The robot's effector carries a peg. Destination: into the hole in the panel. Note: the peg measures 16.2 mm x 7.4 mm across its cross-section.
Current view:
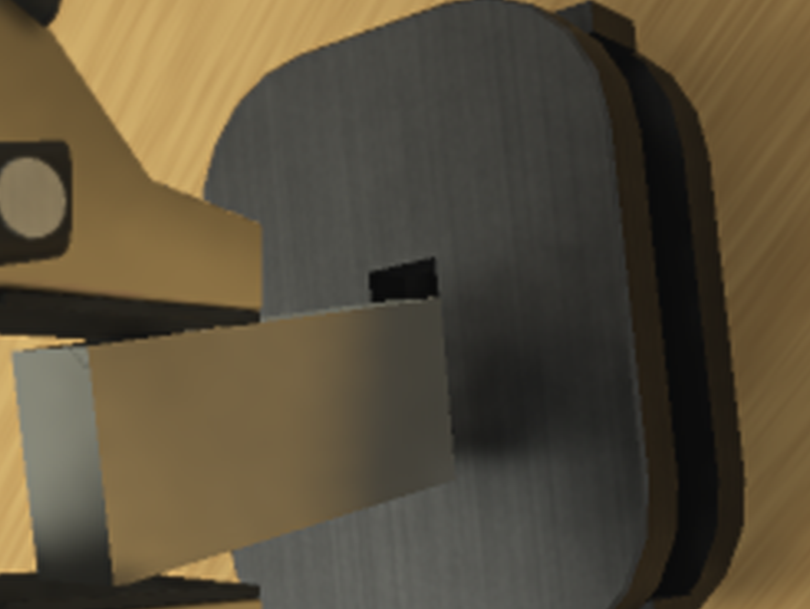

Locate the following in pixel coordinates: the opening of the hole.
(409, 350)

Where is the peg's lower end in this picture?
(413, 390)

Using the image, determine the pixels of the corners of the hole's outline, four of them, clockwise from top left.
(368, 272), (435, 256), (452, 433), (383, 443)

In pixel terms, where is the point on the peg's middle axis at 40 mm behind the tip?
(96, 460)

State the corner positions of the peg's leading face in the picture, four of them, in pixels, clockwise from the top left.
(371, 303), (440, 297), (455, 479), (386, 479)

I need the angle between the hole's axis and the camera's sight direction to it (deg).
35°

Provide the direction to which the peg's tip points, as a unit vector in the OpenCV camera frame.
[0.60, -0.15, 0.78]

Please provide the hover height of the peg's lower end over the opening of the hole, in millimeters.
5.7 mm

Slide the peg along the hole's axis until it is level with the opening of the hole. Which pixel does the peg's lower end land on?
(447, 392)

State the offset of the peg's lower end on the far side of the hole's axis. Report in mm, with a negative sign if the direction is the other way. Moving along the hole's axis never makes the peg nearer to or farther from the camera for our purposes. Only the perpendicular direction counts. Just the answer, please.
-4.7

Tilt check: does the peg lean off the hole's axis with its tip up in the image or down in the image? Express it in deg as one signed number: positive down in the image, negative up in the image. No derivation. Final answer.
-9

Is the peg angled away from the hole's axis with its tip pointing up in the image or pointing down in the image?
up

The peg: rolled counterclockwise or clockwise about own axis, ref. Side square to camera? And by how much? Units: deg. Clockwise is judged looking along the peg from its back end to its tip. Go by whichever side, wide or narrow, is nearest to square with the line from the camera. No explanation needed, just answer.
clockwise, 9°

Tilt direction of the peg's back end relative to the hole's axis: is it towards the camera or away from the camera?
towards

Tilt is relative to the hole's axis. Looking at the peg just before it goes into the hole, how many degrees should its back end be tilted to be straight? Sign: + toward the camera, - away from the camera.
-2°

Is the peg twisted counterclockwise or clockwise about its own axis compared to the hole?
clockwise

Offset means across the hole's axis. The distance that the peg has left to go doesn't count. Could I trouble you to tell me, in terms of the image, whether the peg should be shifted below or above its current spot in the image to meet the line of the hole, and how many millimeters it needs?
Above, 3.6 mm

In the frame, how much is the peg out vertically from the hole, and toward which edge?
3.6 mm, toward the bottom edge
